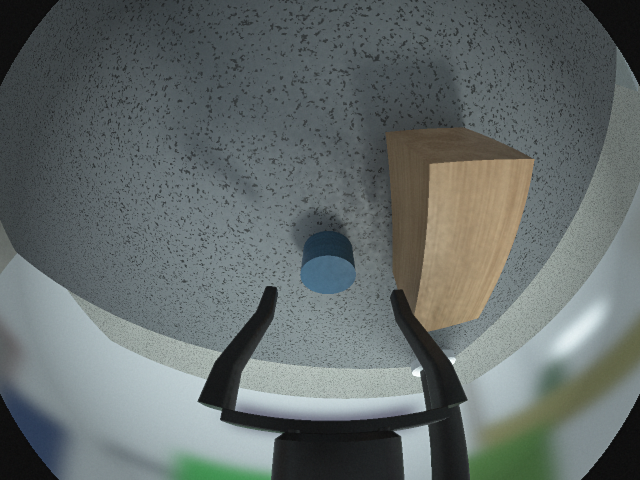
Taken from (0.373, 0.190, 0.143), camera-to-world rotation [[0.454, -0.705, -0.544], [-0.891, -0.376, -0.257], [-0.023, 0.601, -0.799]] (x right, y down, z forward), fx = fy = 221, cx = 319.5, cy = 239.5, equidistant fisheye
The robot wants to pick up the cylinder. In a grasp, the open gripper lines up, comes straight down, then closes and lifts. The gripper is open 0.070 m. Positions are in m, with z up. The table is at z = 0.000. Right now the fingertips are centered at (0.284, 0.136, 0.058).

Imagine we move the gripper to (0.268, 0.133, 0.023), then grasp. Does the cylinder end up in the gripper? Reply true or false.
true
